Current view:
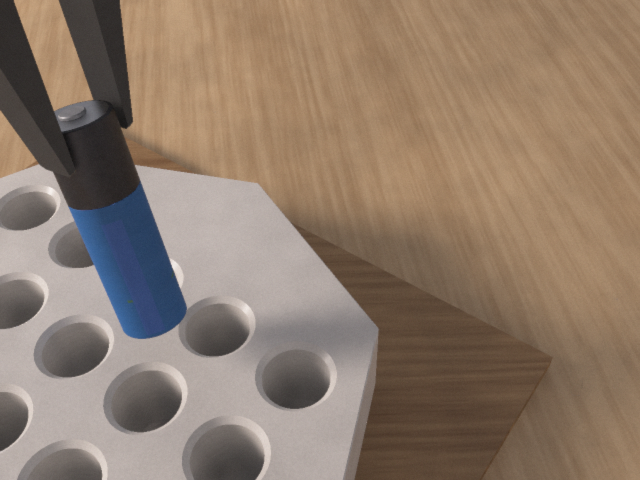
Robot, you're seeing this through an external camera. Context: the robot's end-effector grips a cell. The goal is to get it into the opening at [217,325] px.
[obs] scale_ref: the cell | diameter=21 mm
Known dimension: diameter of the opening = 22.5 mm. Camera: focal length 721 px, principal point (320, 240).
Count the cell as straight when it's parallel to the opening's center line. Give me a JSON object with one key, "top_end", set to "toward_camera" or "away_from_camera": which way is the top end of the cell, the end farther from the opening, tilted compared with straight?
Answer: {"top_end": "away_from_camera"}
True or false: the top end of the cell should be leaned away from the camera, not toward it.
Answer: False
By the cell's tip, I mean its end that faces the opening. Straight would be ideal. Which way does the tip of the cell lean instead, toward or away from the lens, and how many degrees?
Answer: Toward the lens, 15°
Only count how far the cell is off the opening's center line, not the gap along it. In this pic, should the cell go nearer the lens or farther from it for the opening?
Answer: Farther
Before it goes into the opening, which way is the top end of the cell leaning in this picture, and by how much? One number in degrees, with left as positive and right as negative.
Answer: 5°
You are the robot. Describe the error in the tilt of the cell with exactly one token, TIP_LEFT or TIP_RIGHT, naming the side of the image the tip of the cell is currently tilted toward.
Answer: TIP_RIGHT
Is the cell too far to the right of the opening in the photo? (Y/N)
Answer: N
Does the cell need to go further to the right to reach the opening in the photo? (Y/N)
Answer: Y
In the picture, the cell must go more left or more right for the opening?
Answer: More right
